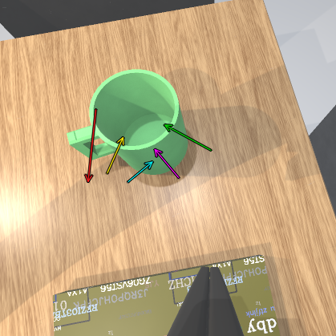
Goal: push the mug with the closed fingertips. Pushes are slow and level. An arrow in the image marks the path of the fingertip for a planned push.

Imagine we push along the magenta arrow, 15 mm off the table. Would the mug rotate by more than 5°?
No
